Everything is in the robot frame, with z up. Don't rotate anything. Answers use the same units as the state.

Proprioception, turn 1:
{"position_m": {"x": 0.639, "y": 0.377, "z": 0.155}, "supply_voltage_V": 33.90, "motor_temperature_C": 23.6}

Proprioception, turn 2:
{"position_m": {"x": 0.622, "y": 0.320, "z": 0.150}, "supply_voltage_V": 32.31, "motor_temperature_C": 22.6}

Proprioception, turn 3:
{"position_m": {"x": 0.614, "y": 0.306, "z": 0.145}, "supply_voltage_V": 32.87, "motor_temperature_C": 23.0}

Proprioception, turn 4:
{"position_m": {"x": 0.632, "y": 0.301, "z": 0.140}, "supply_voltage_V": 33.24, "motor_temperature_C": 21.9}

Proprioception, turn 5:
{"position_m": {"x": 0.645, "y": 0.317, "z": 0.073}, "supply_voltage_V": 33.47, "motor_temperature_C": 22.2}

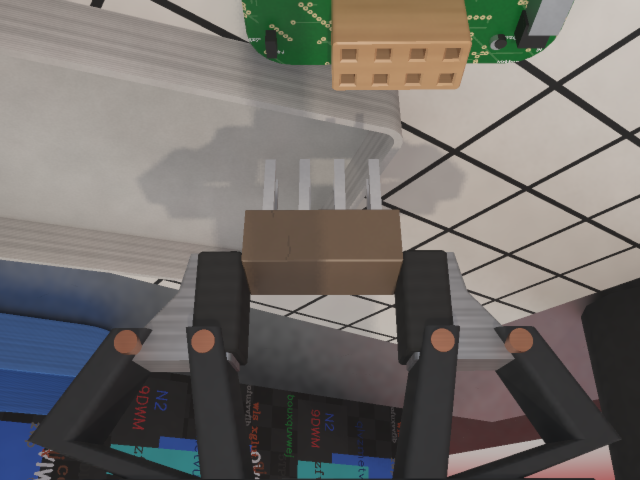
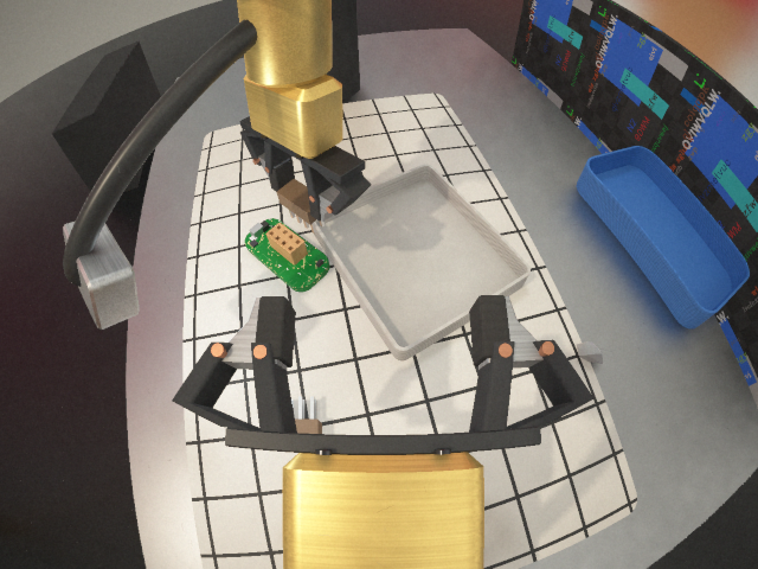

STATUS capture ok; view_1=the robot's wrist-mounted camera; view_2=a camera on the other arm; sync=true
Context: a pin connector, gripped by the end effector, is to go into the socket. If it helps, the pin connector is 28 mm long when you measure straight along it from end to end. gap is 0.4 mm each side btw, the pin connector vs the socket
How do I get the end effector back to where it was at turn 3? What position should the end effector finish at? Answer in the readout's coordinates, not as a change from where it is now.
{"x": 0.614, "y": 0.306, "z": 0.145}
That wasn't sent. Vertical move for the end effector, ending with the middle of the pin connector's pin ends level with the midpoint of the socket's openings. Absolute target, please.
{"x": 0.645, "y": 0.317, "z": 0.052}
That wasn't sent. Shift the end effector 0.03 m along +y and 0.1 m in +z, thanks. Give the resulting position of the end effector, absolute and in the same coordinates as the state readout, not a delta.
{"x": 0.645, "y": 0.347, "z": 0.173}
